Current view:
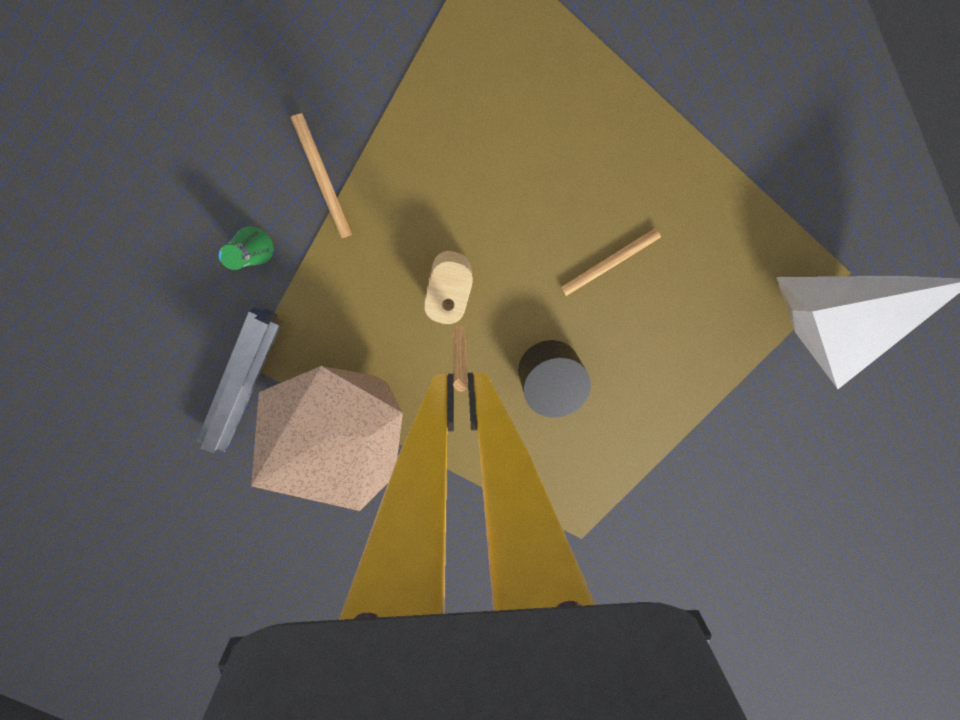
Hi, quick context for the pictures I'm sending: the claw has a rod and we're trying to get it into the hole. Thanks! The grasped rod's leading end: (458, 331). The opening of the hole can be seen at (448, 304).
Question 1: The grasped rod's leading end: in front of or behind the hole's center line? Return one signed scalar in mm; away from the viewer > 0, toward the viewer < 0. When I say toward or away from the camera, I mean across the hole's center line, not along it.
10.9
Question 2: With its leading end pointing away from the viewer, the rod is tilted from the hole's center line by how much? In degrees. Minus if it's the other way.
0
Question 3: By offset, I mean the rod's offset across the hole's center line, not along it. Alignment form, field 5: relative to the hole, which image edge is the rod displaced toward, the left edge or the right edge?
Right edge
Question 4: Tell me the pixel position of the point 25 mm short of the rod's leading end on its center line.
(459, 351)
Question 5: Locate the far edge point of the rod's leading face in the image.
(458, 336)
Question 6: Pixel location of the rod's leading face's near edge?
(458, 325)
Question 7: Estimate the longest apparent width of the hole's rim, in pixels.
13
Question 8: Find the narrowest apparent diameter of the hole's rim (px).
12
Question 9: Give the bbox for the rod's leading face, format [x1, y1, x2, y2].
[453, 325, 464, 336]
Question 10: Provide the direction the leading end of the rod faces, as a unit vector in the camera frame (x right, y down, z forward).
[-0.05, -0.42, 0.90]
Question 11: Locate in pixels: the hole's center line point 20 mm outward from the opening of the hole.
(447, 318)
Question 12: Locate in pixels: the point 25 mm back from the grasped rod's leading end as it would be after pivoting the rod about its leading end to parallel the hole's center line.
(459, 351)
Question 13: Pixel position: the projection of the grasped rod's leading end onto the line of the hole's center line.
(448, 310)
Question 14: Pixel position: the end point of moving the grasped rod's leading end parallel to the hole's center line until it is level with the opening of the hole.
(458, 325)
